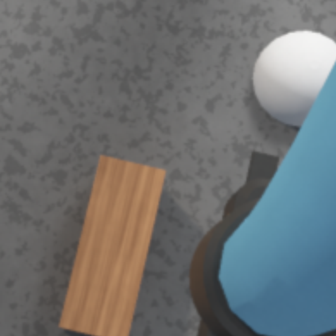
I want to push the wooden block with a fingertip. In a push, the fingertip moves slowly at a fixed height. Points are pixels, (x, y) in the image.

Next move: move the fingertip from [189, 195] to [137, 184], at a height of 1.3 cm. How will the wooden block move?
It slides, and turns counterclockwise by about 15° (seen from above).
